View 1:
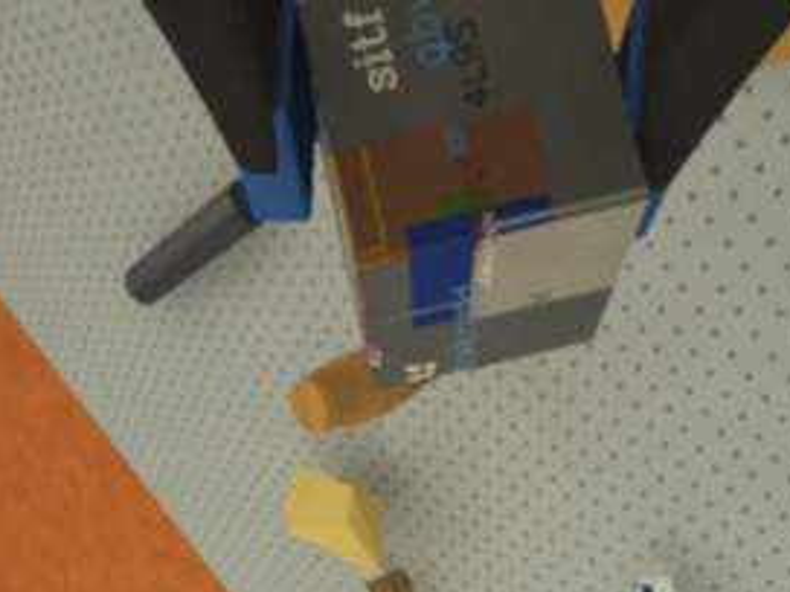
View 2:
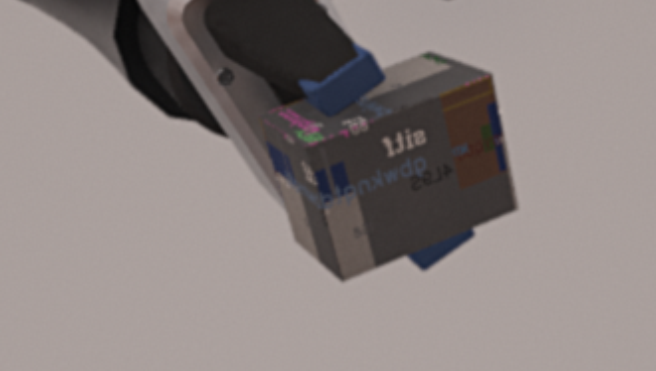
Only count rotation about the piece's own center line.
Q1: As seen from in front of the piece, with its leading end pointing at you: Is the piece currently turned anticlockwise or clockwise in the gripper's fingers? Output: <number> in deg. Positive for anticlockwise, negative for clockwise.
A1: -16
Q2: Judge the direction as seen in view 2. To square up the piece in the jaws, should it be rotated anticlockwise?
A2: Yes
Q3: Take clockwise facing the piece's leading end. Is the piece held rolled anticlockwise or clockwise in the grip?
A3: Clockwise
